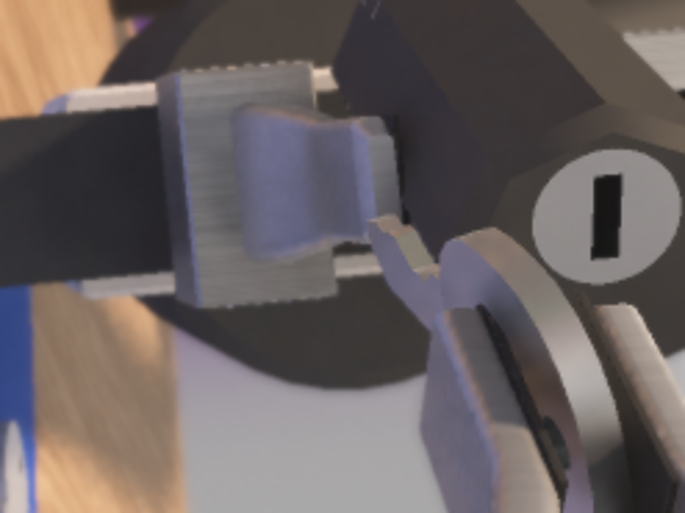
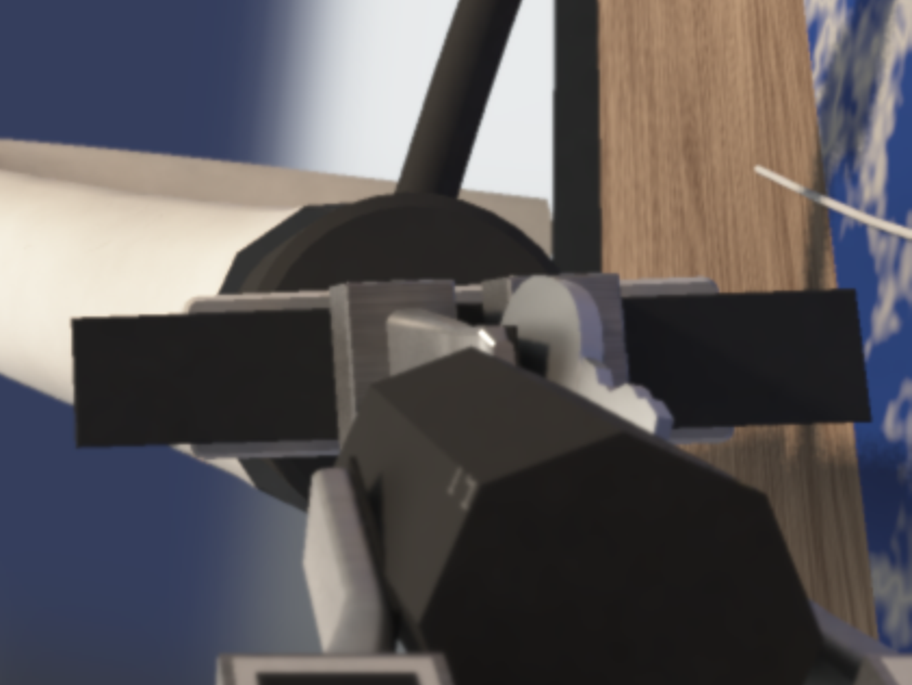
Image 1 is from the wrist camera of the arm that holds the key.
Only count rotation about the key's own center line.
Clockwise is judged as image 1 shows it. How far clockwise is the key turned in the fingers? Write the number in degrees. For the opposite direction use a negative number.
-14

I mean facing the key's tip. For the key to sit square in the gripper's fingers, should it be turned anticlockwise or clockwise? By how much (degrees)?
14 deg anticlockwise

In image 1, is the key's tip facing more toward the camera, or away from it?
Away
